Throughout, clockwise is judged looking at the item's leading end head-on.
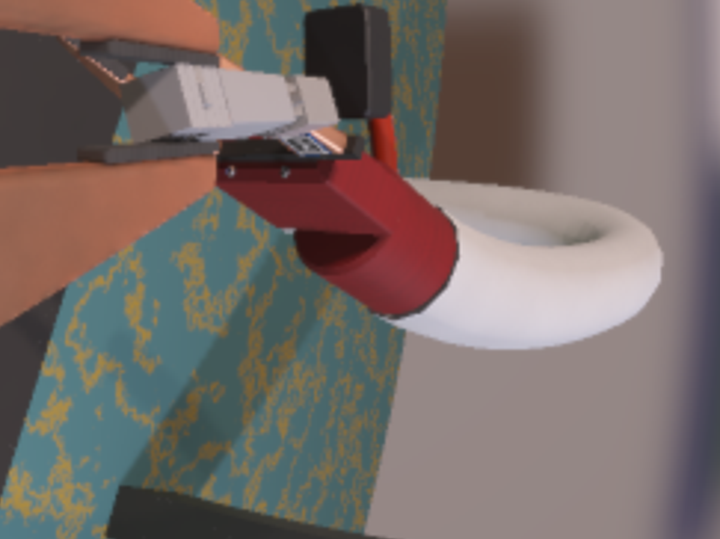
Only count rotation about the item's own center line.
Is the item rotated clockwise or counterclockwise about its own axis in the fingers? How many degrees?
Clockwise, 18°

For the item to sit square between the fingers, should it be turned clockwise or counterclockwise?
Counterclockwise
